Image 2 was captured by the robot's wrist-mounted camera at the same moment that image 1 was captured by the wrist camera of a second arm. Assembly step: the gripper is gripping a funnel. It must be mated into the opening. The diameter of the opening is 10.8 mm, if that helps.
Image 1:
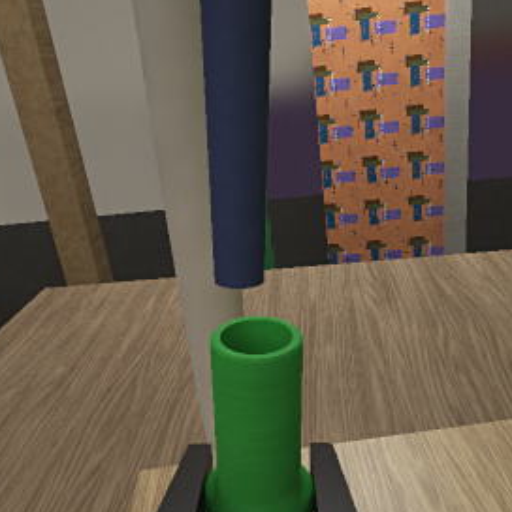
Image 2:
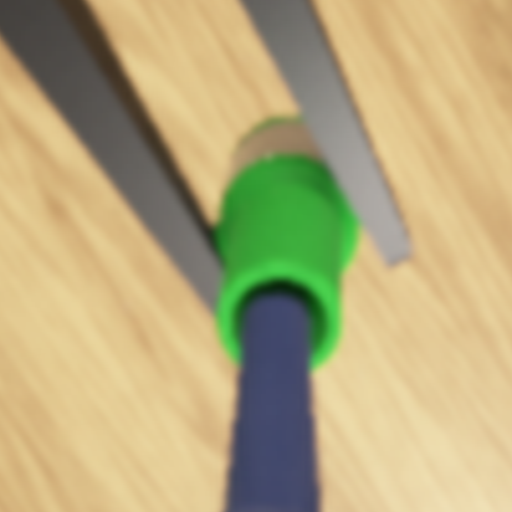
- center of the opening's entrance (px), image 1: (256, 335)
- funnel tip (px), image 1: (239, 280)
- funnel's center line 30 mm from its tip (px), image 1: (236, 37)
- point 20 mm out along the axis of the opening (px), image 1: (254, 204)
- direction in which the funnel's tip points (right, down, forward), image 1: [-0.01, 0.95, 0.31]
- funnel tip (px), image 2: (276, 325)
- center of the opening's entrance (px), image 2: (279, 323)
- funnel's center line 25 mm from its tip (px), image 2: (273, 470)
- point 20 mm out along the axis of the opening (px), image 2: (271, 409)
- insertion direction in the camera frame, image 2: [0.02, -0.26, 0.97]
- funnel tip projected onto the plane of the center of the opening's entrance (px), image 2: (279, 285)
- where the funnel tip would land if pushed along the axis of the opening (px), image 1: (241, 349)
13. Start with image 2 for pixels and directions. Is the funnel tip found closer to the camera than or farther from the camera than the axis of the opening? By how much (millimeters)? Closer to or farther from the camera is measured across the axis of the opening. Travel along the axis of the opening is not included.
closer, 4.4 mm
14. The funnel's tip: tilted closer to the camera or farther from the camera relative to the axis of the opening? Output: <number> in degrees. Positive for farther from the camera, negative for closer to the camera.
-5
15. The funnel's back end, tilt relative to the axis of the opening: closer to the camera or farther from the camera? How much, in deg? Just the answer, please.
farther, 5°
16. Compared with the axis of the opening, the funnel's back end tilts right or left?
right
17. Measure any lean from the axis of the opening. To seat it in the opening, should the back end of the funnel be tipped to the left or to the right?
left
